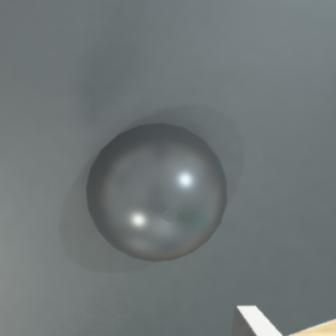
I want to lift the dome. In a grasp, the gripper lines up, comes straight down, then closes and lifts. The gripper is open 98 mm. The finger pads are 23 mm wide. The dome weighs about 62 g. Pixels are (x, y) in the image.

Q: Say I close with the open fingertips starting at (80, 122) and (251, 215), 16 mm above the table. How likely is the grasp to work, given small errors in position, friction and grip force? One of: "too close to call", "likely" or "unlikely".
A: too close to call
